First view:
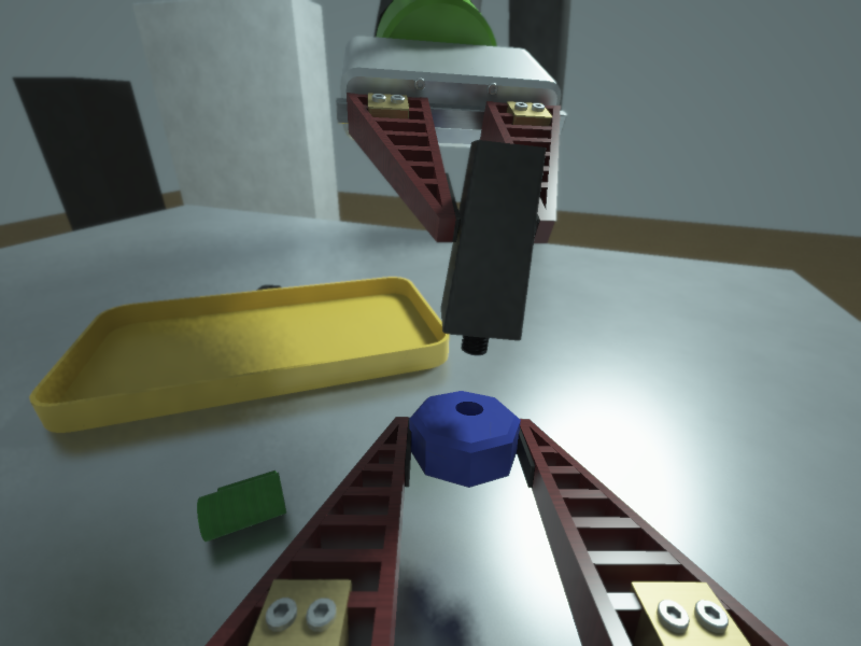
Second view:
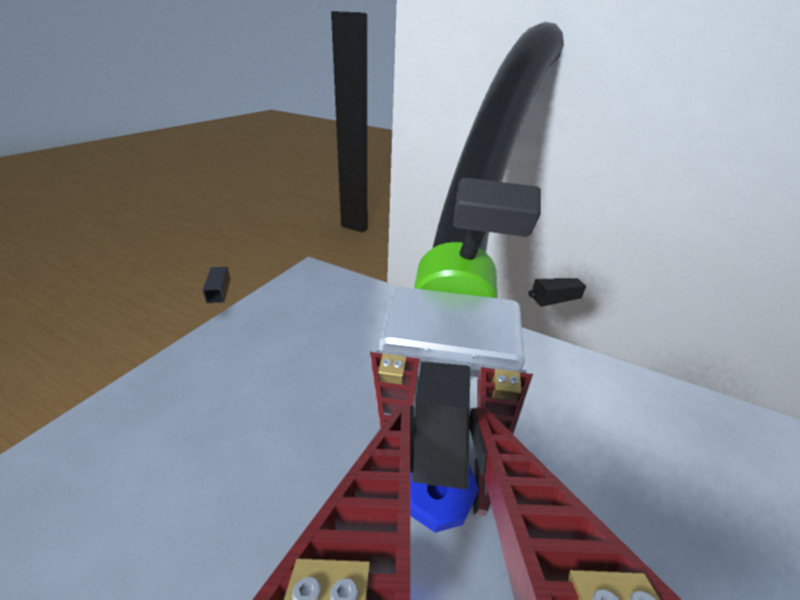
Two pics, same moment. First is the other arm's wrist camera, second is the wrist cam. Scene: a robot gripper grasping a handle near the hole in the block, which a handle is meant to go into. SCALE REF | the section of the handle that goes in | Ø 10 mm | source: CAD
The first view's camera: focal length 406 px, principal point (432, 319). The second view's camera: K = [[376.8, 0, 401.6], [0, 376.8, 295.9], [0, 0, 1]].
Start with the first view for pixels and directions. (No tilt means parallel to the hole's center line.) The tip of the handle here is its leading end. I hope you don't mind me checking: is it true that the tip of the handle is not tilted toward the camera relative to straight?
Yes

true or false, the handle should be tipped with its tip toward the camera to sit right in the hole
true

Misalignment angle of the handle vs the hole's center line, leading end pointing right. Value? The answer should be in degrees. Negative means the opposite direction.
-5

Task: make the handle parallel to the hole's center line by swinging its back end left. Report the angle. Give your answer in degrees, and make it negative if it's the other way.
5

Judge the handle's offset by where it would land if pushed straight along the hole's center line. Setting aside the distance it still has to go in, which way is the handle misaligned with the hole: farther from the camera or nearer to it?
Nearer

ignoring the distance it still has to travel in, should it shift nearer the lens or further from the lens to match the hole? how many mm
further from the lens, 1.4 mm
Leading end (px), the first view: (473, 350)
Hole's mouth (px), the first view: (469, 408)
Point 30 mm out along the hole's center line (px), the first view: (473, 335)
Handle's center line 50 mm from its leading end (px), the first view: (496, 210)
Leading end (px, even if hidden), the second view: (440, 468)
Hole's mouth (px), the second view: (436, 489)
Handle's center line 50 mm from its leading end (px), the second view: (442, 412)
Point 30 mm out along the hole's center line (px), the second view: (441, 467)
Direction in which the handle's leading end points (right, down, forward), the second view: [0.05, 0.76, 0.64]
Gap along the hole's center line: 24.8 mm
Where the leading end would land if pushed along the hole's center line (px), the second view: (436, 486)
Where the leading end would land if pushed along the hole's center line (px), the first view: (470, 410)
